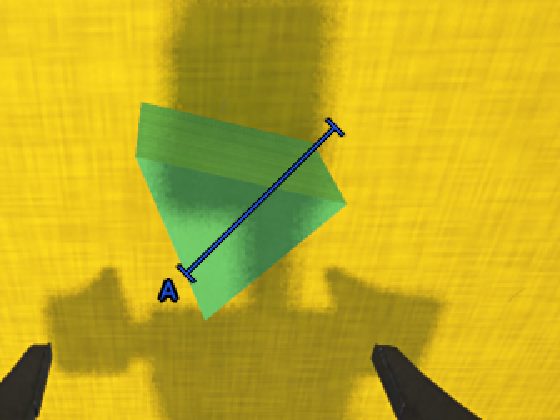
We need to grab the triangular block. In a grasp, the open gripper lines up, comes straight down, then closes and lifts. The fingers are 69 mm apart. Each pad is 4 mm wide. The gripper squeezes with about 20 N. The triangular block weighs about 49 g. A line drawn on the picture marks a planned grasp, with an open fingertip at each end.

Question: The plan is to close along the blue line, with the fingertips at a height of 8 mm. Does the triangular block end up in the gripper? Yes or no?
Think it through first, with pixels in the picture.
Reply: Open fingertips: (186, 273) and (335, 127)
Way in: clear.
The fingers overlap it by 34 mm from their tips.
Width at the pads: 52 mm
Once gripped, the pads press on it about 10° from head-on.
Weight: about 49 g
Center of mass: (222, 197), 16 mm horizontally from the middle of where it's gripped
The pads can hold that.
Answer: Yes
